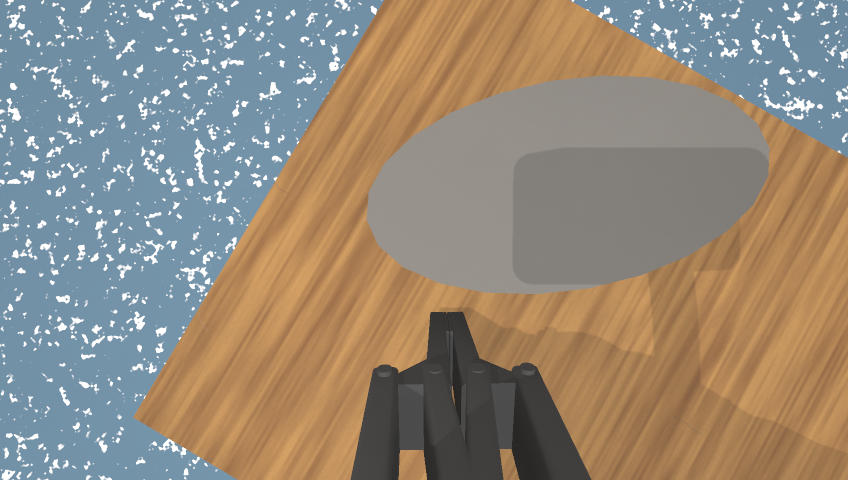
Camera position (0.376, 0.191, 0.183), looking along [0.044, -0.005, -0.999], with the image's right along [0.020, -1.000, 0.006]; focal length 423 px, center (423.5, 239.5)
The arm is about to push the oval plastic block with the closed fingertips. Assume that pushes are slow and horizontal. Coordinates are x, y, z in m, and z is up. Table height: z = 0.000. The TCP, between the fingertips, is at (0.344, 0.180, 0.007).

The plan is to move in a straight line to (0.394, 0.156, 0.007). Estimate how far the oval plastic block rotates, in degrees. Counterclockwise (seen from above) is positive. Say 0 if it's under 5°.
-11

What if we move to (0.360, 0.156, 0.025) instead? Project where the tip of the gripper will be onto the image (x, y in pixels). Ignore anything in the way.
(515, 303)

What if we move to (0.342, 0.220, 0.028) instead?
(338, 351)
